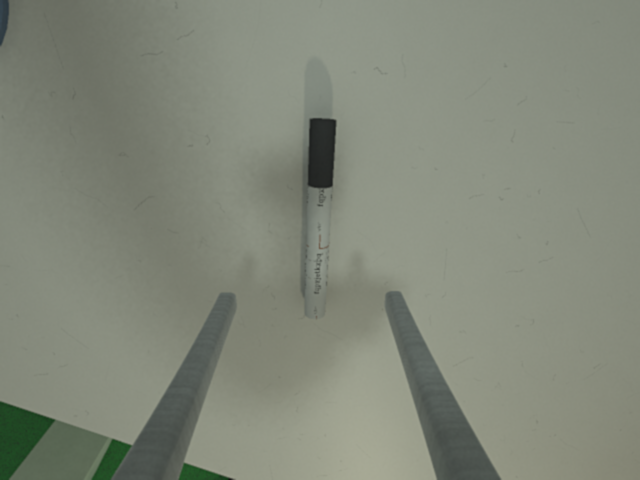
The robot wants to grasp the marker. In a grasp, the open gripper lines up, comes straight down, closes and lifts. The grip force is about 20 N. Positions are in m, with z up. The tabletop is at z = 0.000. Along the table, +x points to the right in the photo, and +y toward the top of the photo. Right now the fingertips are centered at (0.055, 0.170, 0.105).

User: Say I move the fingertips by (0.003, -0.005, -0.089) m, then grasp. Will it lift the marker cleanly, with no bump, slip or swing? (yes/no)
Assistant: no

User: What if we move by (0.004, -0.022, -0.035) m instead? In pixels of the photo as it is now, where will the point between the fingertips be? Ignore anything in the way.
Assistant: (320, 297)

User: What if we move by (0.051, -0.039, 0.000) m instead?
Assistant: (422, 370)

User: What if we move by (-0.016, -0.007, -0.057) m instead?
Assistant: (284, 253)

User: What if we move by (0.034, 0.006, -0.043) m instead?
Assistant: (377, 243)
